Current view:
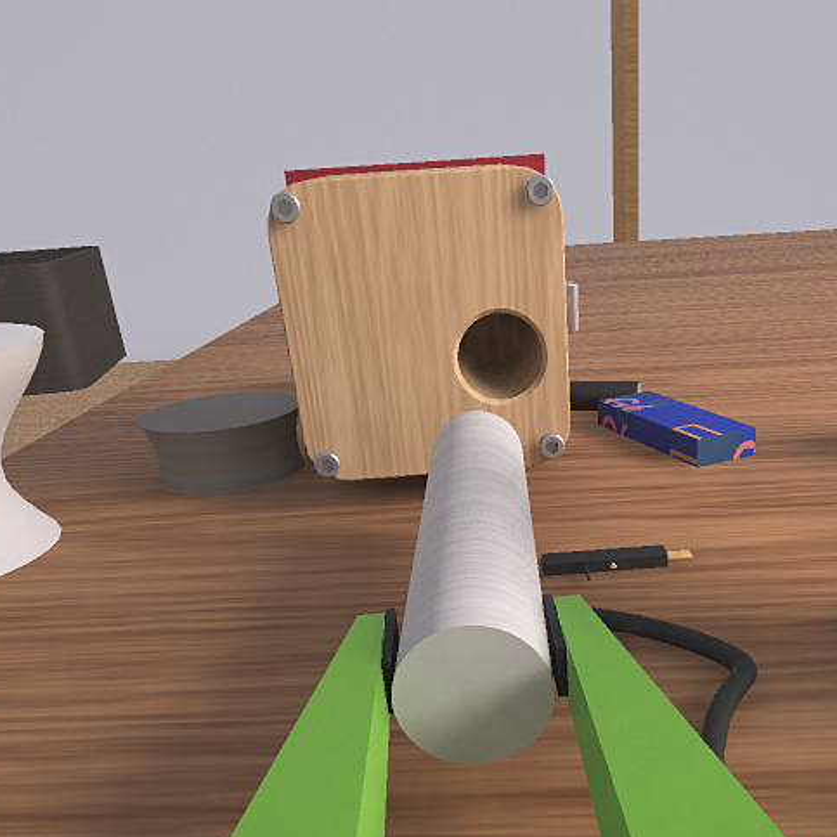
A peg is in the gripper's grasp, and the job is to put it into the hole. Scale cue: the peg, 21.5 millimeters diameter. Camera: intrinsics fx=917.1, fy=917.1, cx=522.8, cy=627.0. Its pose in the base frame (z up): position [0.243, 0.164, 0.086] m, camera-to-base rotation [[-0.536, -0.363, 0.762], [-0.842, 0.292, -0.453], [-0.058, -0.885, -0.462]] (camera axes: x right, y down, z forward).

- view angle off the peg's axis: 16.7 degrees

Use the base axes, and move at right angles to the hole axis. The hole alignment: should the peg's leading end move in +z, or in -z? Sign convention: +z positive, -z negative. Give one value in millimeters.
16.5
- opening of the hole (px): [500, 357]

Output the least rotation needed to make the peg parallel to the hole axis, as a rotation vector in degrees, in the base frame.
[0, 0, 3]

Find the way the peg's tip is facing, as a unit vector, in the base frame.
[0.86, -0.50, 0.00]
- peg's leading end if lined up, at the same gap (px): [508, 383]
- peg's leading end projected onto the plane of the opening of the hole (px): [473, 423]

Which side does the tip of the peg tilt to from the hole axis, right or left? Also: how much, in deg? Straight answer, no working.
2.6 degrees right

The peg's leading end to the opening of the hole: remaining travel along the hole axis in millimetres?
Hard to tell from nearly end-on: probably 10 to 35 mm. A side view would settle it.
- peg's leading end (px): [477, 455]
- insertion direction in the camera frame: [-0.08, -0.46, 0.89]
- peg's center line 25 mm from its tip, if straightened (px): [482, 489]

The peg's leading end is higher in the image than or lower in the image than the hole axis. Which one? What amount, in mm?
17.0 mm lower

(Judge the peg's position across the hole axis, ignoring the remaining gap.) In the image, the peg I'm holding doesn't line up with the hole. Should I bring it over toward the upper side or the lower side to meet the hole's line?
upper

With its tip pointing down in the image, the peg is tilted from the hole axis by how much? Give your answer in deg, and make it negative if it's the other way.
0.0
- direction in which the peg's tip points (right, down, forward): [-0.04, -0.46, 0.89]
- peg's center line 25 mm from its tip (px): [477, 489]
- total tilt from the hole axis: 2.6 degrees
